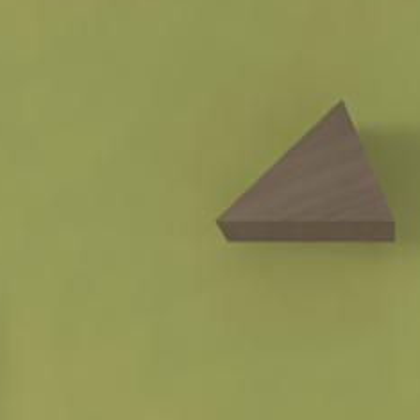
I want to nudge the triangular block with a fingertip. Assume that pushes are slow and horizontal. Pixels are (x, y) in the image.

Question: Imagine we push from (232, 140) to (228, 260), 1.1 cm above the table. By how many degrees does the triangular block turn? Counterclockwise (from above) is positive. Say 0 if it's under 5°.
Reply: 15
